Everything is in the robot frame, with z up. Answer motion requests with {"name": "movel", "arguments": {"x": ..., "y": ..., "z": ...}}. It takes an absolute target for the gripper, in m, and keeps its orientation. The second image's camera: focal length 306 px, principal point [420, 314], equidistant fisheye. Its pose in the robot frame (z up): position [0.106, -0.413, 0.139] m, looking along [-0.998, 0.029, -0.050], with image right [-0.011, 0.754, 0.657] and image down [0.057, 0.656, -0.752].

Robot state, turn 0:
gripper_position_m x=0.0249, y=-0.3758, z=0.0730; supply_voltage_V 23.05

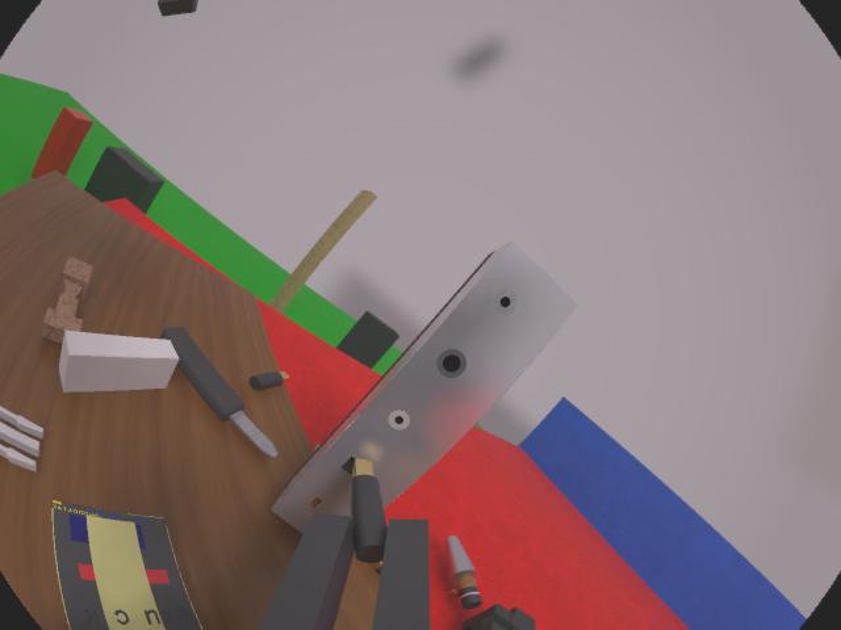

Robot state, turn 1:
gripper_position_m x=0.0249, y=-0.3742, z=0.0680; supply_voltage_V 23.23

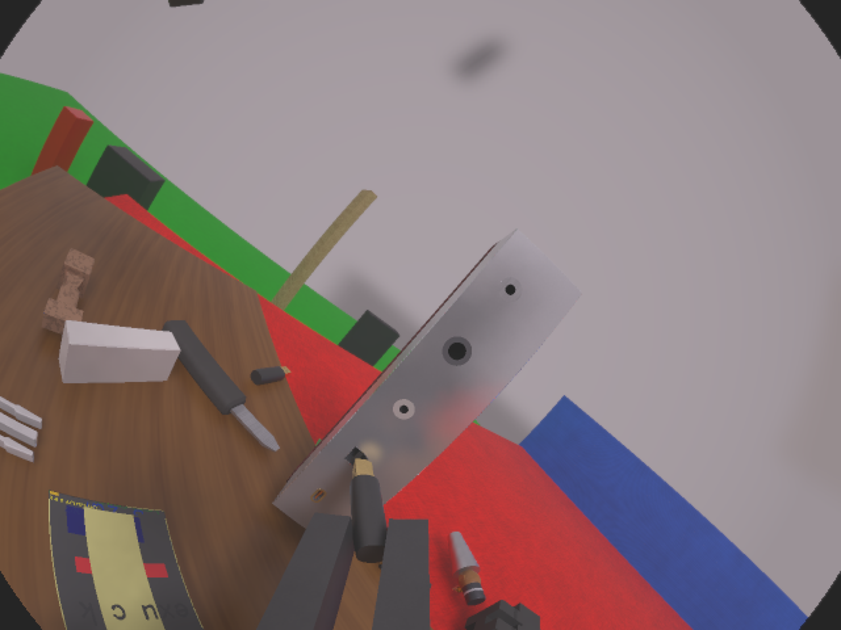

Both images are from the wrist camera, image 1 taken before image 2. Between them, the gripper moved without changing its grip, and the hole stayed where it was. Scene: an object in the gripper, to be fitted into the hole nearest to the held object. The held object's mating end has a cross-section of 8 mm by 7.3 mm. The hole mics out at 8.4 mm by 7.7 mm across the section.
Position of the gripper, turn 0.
x=0.0249, y=-0.3758, z=0.0730

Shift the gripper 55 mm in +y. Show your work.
Now at x=0.0249, y=-0.3742, z=0.0680
Move by x=0.0000, y=0.0550, z=0.0000
x: 0.0249 + 0.0000 = 0.0249
y: -0.3742 + 0.0550 = -0.3192
z: 0.0680 + 0.0000 = 0.0680
Answer: {"name": "movel", "arguments": {"x": 0.0249, "y": -0.3192, "z": 0.0680}}
